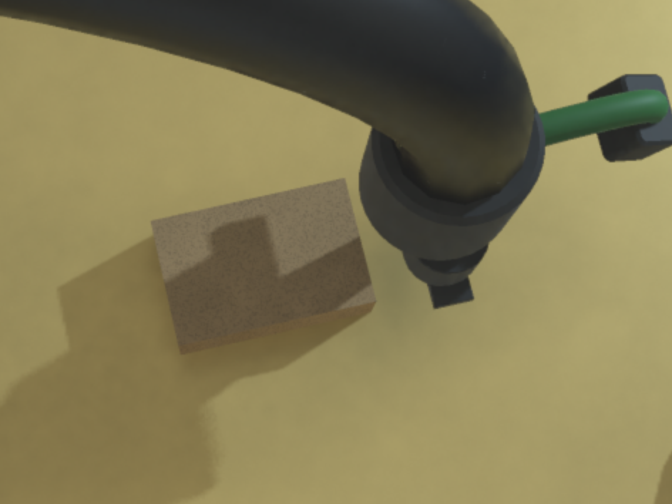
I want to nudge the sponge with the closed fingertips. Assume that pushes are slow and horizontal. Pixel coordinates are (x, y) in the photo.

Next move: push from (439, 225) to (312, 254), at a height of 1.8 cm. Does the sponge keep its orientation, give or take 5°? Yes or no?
Yes
